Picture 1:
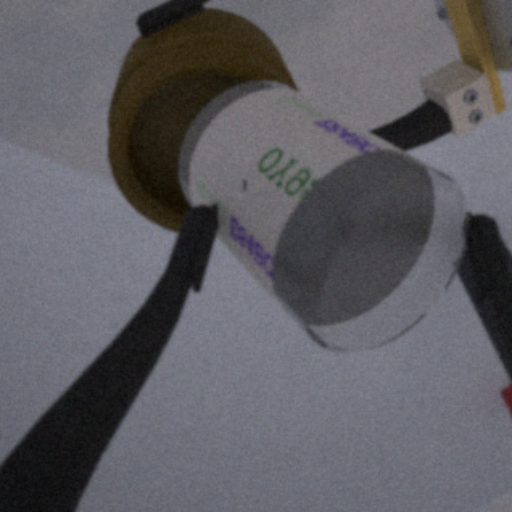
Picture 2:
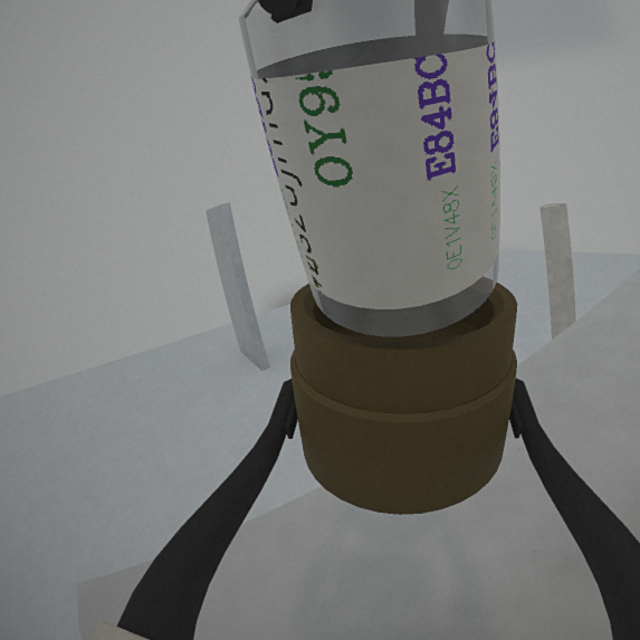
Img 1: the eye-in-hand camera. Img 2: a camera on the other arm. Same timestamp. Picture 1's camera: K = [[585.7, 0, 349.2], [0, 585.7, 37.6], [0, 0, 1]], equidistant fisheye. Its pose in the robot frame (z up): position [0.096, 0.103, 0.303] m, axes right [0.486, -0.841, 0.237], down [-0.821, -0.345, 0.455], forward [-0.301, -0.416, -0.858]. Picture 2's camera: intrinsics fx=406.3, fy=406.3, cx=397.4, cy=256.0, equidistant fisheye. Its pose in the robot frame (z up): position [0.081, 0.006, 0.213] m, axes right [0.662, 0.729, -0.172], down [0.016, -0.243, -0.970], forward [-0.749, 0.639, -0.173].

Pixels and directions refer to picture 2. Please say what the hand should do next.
Tilt the held part's rear end 7° right and 20° away from the camera, pivoting on its leading end. Shift the held part 9.7 mm away from the camera. Then guide it straight in.
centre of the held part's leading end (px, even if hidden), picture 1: (248, 152)
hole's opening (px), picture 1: (209, 153)
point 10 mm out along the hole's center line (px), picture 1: (211, 173)
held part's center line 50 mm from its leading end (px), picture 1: (385, 261)
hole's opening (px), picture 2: (403, 296)
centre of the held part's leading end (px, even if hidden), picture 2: (405, 275)
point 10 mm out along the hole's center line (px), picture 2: (403, 253)
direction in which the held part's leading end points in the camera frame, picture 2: [0.12, 0.81, 0.57]
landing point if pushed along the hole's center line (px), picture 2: (405, 313)
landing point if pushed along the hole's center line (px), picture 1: (244, 137)
